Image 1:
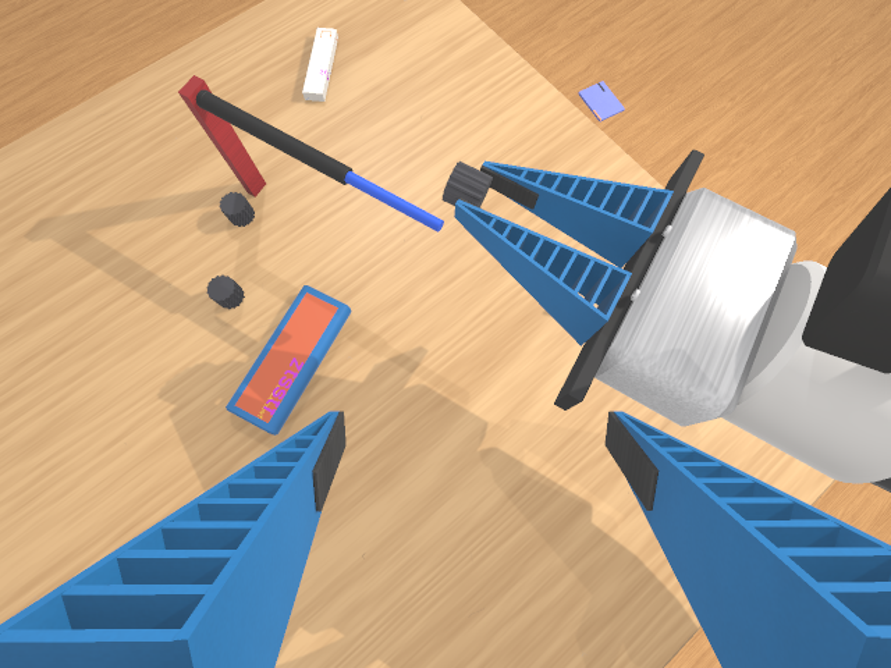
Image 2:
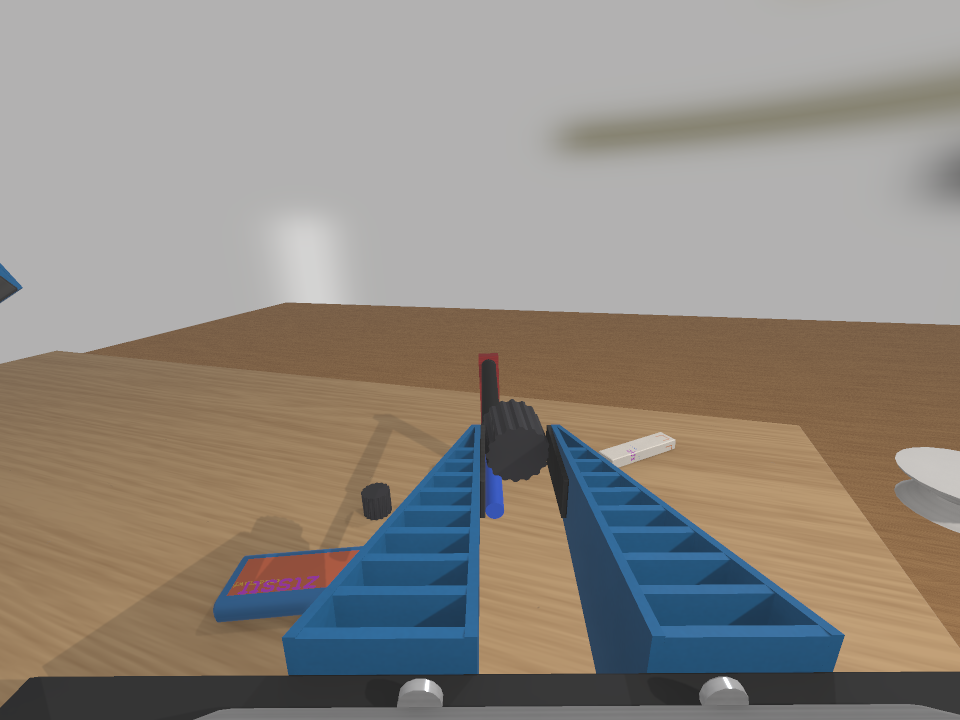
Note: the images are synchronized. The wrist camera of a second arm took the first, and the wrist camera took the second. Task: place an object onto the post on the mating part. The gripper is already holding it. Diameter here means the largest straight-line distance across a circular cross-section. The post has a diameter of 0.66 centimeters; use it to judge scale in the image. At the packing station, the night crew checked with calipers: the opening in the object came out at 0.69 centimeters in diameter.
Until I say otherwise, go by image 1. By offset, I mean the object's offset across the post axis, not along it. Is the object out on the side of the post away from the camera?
No

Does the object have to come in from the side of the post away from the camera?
No

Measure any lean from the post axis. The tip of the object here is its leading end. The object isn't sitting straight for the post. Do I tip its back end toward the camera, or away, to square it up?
Toward

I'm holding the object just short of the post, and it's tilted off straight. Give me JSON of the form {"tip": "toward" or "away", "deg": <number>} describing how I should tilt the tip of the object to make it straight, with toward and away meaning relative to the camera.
{"tip": "away", "deg": 7}

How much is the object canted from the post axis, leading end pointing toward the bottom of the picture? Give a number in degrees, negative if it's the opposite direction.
2

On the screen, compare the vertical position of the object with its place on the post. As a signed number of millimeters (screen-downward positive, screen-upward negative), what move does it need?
+21.4 mm

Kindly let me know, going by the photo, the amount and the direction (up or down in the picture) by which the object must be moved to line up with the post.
Down, 21.4 mm
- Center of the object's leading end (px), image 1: (451, 181)
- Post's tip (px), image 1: (440, 226)
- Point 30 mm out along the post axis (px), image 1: (490, 253)
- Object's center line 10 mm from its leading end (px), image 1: (470, 190)
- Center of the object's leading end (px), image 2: (509, 425)
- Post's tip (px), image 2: (494, 511)
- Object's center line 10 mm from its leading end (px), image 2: (514, 442)
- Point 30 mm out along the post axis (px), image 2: (497, 578)
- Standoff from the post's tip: 1.9 mm
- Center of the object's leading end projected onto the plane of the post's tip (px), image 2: (509, 422)
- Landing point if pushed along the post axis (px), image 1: (447, 179)
